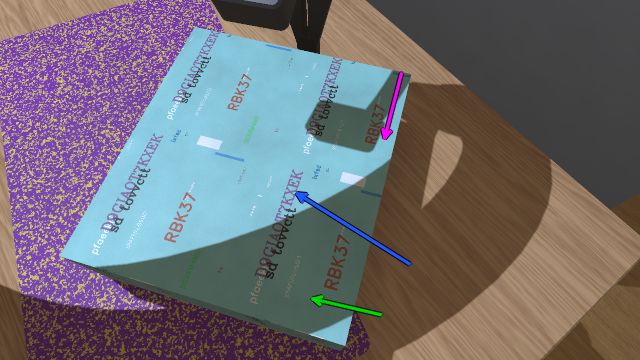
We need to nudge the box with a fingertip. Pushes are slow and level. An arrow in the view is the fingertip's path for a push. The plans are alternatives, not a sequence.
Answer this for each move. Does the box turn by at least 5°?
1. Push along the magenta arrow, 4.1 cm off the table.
Yes.
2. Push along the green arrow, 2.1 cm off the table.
Yes.
